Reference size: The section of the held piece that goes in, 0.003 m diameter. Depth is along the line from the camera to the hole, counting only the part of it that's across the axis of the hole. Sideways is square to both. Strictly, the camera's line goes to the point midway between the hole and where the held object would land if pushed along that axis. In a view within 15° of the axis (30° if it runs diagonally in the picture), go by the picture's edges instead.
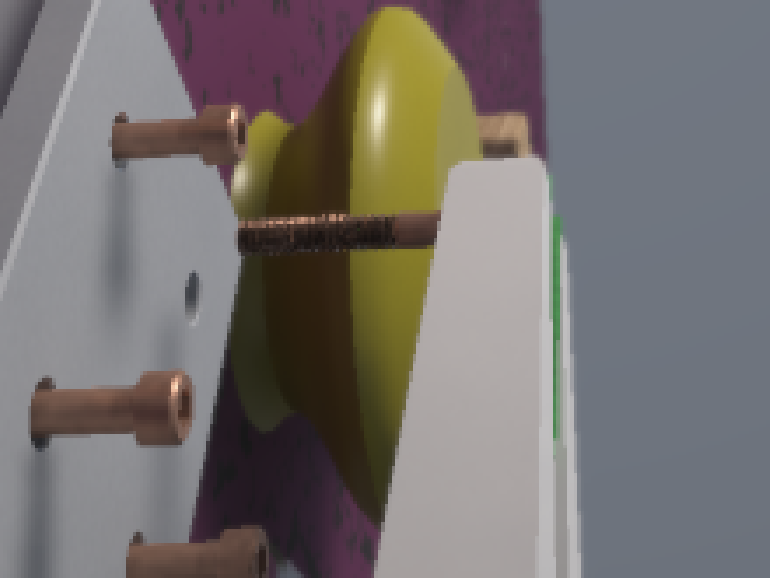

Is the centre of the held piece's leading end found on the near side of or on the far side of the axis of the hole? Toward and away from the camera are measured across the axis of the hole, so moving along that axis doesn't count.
Near side
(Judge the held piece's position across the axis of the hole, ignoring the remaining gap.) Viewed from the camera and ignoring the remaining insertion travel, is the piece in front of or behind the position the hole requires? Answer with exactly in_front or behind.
in_front
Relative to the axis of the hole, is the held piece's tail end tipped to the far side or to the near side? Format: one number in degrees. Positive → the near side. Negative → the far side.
+2
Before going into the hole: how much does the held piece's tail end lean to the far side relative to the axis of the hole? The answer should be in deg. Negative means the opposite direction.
-2
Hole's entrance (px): x=193, y=299
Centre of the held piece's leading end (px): x=241, y=237
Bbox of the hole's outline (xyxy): [185, 274, 200, 324]
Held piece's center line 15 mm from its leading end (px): x=411, y=230
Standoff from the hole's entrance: 6.4 mm
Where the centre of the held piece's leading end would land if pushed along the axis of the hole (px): x=169, y=241
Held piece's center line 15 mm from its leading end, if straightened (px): x=411, y=228
